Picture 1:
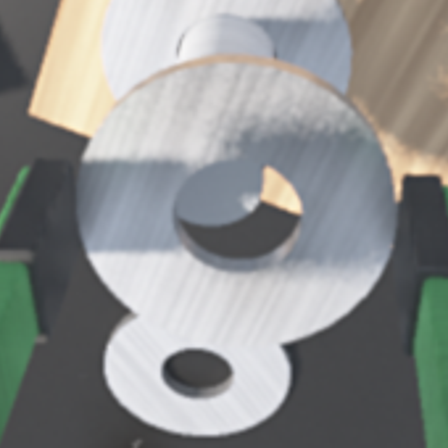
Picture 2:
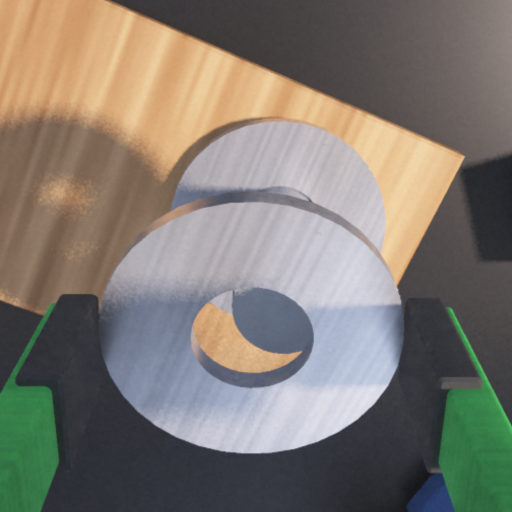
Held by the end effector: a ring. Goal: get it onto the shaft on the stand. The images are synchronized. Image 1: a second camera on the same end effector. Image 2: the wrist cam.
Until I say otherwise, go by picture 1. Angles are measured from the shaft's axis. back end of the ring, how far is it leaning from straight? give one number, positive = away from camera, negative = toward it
-8°

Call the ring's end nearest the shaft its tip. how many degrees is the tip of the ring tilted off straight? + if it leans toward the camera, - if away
-8°

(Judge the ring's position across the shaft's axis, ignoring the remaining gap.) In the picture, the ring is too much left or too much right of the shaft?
Too much right

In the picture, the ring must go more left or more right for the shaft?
More left
